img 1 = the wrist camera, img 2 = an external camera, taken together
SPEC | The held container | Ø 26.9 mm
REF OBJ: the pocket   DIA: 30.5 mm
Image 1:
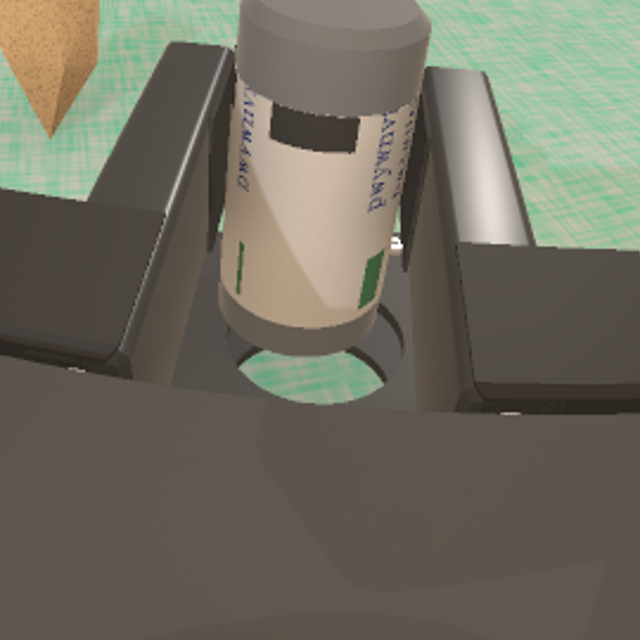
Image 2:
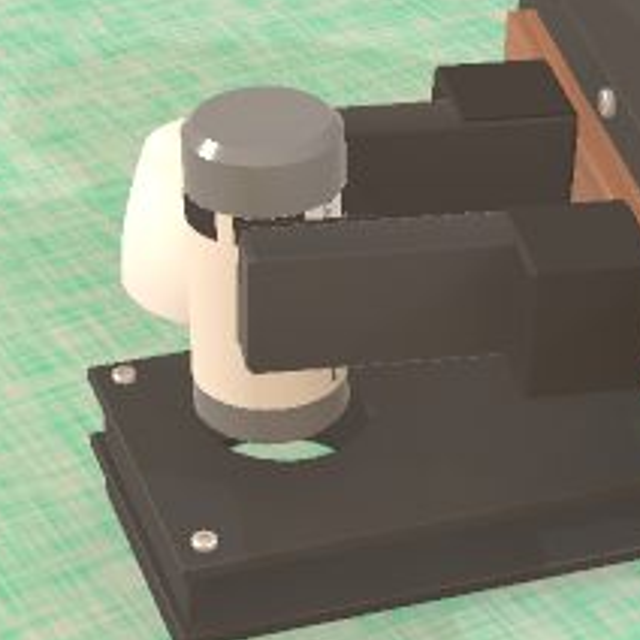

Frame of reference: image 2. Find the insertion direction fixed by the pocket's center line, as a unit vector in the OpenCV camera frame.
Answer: [0.00, 0.84, 0.54]
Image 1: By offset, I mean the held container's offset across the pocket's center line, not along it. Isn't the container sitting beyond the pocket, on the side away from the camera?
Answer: Yes
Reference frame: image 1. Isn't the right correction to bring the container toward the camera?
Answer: Yes
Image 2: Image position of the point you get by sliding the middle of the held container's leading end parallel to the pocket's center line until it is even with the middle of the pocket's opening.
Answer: [271, 422]
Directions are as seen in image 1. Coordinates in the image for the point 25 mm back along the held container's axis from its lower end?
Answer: [313, 191]
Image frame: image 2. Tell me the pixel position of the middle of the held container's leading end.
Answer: [271, 407]
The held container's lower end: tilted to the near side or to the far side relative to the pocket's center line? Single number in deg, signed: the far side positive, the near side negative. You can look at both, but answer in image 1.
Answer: -2
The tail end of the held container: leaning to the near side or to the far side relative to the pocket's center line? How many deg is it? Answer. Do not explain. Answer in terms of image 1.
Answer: 2° to the far side
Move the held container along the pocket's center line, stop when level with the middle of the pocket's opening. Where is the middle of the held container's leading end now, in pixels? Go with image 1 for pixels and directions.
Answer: [295, 323]
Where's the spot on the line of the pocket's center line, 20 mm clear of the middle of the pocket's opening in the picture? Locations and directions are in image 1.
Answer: [326, 248]
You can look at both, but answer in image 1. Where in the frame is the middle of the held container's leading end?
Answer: [296, 310]
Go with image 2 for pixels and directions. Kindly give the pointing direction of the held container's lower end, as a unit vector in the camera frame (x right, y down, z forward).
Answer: [0.04, 0.85, 0.52]
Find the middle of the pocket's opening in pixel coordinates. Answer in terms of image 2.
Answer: [283, 409]
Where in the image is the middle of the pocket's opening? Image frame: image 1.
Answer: [316, 337]
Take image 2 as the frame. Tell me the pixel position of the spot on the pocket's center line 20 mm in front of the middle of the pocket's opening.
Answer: [284, 314]
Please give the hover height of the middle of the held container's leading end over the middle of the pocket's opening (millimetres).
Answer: 3.3
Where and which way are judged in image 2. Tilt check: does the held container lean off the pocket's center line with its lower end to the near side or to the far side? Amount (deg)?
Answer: 1° to the near side
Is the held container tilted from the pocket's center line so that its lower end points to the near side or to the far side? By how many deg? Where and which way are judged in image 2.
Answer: 1° to the near side
